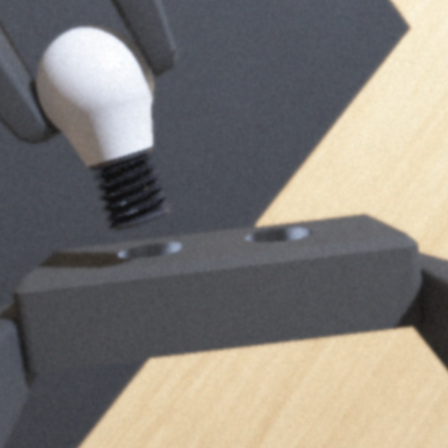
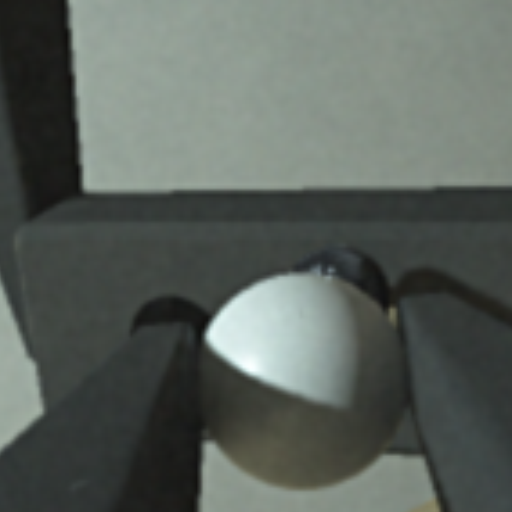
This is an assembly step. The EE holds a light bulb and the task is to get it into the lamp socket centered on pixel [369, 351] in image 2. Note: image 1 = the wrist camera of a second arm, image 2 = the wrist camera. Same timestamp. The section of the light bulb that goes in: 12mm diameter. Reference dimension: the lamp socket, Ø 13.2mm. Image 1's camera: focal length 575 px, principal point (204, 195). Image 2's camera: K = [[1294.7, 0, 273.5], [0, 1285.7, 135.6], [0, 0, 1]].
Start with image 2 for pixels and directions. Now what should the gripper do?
Tilt the light bulb's rear end 10 degrees left and 3 degrees down in the image, pivoting on its leading end. Shift the light bulb 1.3 mm right and 10.1 mm down in the image. Then slide it straight in.
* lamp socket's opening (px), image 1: (151, 250)
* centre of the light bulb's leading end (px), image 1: (141, 219)
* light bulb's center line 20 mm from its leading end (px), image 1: (105, 111)
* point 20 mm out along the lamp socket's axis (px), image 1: (138, 149)
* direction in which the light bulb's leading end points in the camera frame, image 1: [0.30, 0.94, 0.14]
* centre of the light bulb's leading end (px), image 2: (339, 294)
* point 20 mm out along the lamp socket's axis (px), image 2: (313, 427)
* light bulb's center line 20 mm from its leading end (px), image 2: (310, 361)
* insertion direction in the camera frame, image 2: [0.36, -0.25, 0.90]
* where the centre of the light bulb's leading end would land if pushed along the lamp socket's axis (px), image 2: (360, 270)
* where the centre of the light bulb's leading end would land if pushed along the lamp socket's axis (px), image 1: (146, 261)
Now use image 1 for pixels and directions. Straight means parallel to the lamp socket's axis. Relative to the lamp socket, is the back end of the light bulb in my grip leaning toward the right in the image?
No
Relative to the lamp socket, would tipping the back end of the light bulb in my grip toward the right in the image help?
Yes
